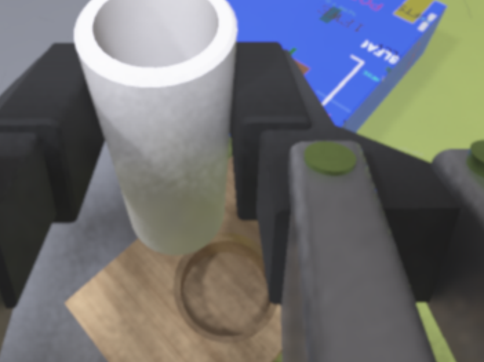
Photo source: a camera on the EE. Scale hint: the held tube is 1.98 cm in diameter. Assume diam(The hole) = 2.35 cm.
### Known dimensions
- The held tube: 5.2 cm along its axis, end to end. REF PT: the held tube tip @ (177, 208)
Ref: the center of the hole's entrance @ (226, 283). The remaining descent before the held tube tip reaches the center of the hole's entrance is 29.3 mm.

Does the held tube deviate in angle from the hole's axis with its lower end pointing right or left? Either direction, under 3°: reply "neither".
neither
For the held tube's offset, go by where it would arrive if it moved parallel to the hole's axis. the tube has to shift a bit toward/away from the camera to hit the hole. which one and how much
toward, 7 mm
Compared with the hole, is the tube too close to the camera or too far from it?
Too far
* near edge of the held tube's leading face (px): (177, 255)
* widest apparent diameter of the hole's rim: 97 px
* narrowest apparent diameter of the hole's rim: 93 px
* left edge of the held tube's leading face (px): (130, 210)
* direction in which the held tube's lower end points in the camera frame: [-0.02, 0.63, 0.78]
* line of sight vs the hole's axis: 17°
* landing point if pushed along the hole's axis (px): (184, 258)
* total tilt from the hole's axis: 1°
